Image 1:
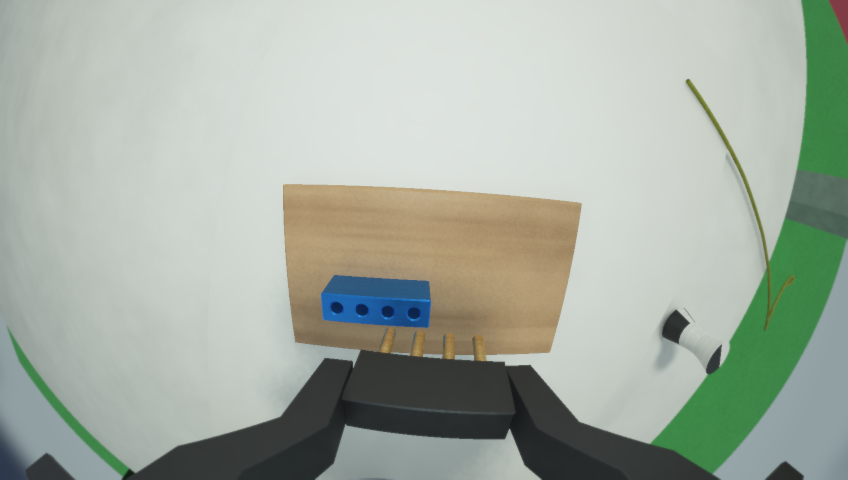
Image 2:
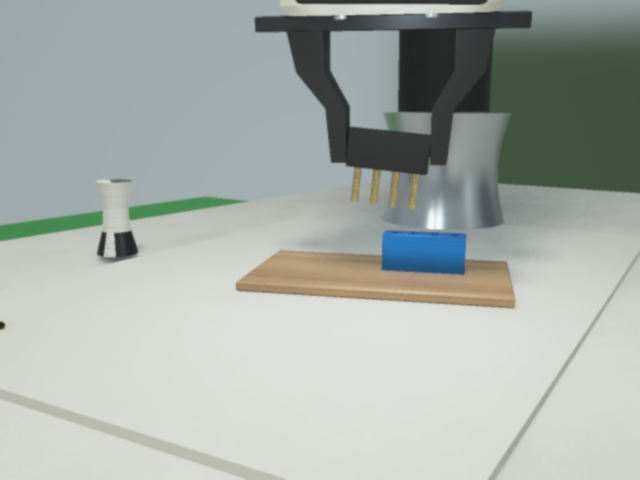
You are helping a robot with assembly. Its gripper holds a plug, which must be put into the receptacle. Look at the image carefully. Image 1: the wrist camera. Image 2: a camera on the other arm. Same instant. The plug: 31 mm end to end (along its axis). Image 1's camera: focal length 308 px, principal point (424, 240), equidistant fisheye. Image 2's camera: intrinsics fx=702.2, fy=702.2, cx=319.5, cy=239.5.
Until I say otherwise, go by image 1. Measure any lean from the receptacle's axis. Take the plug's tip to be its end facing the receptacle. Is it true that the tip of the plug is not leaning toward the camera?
No

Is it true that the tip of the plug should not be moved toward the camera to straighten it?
Yes

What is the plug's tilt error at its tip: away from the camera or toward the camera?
The tip is off by 3° toward the camera.

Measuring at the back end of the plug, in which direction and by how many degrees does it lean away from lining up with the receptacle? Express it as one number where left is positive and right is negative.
+5°

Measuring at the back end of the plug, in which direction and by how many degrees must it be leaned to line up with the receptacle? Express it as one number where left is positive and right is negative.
-5°

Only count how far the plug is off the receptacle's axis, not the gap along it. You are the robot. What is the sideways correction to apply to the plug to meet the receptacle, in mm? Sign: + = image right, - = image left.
-17.7 mm

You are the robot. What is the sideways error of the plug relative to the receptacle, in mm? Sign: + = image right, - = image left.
+17.7 mm
